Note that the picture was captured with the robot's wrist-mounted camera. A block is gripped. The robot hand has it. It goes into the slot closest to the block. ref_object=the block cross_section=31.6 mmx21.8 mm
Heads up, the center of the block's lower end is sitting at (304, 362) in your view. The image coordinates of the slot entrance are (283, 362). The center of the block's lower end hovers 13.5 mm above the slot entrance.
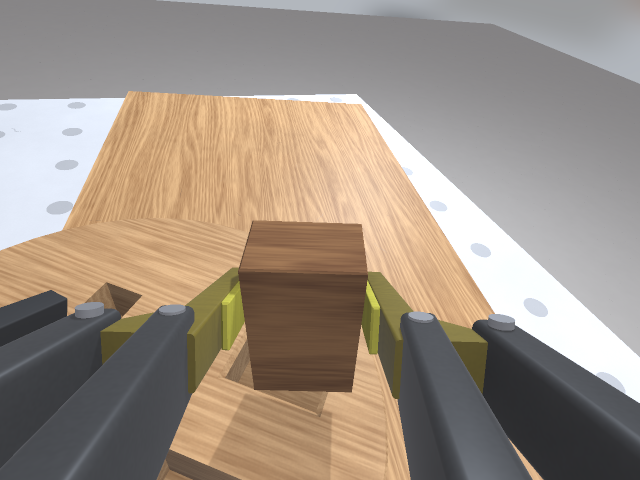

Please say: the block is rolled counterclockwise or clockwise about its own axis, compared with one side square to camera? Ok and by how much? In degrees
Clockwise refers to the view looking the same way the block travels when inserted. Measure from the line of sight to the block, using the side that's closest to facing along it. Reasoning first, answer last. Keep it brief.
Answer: Across its lower end, its midline runs from (260, 361) to (348, 364)
Square to the camera, that would run from (260, 363) to (348, 362)
So it's rolled about 3° clockwise
So: 3° clockwise
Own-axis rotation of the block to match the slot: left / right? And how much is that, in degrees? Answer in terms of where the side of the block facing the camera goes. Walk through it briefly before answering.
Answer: Across its lower end, its midline runs from (260, 361) to (348, 364)
Matched to the slot, that would run from (264, 351) to (347, 375)
So it's rolled about 17° right
So: 17° left
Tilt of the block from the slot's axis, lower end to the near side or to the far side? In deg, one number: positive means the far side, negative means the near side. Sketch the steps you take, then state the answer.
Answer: If it were straight, the block would be seen about 31° from end-on
It's seen about 35° from end-on
Its top leans 35 - 31 = 4° to the far side, so its lower end points to the near side
So: -4
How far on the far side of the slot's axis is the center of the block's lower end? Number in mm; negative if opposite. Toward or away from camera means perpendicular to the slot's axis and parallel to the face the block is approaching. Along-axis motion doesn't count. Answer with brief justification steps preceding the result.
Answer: Lower end at (304, 362), slot at (283, 362)
Gap along the axis ≈ 13.5 mm
Pushed straight in, it lands at (301, 381)
Its miss has a component of 17.3 px to the near side
Scale that way ≈ 2.46 px/mm
Offset = 17.3 / 2.46 = 7.0 mm
So: -7.0
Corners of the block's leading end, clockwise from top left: (264, 337), (347, 339), (350, 391), (256, 389)
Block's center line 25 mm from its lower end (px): (305, 313)
